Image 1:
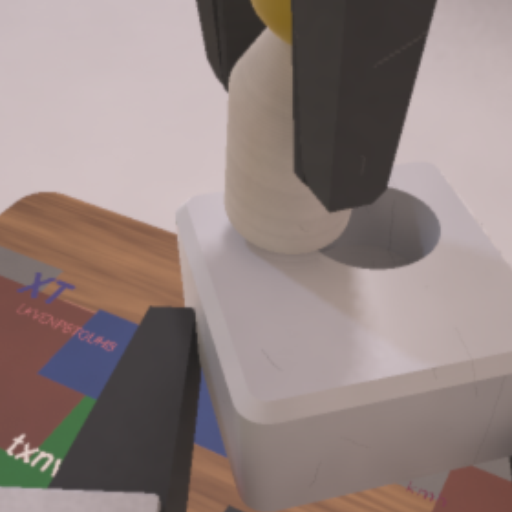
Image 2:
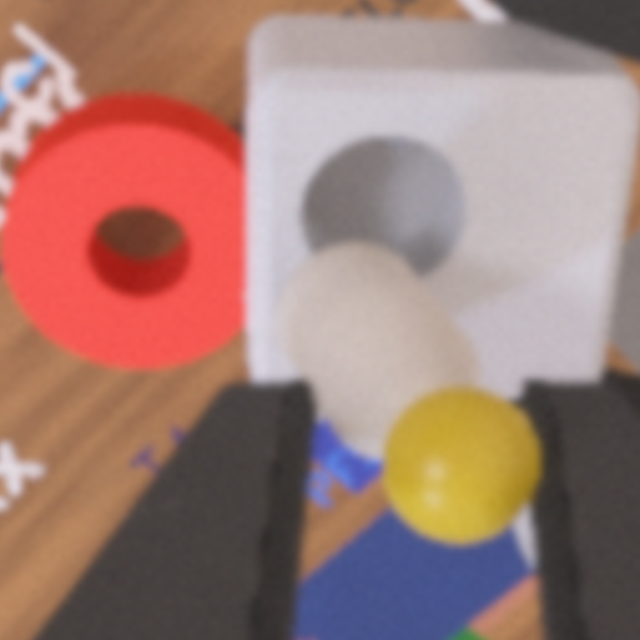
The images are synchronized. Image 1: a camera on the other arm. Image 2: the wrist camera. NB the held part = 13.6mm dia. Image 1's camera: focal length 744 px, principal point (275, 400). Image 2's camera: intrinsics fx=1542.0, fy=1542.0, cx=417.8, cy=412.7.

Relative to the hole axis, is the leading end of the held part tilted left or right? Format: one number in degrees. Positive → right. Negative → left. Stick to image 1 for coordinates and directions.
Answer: -5.8

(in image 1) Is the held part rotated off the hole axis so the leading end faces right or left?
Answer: left

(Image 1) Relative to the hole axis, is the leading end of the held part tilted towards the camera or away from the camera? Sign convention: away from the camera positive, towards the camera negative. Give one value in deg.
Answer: 12.9

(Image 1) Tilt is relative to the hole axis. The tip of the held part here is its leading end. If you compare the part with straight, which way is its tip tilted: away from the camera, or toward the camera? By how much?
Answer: Away from the camera, 12.9 degrees
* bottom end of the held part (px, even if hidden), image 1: (287, 206)
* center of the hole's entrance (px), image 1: (371, 224)
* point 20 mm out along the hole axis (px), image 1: (396, 37)
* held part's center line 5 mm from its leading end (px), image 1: (292, 172)
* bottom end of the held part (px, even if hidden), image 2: (344, 308)
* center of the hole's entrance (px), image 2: (384, 214)
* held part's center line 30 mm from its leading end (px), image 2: (476, 484)
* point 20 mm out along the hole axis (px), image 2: (413, 321)
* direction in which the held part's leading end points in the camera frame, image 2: [-0.37, -0.50, 0.79]
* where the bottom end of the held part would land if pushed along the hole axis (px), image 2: (343, 299)
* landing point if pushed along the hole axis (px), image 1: (286, 218)

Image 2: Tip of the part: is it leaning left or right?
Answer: Left.

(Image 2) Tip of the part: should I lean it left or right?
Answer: Right.
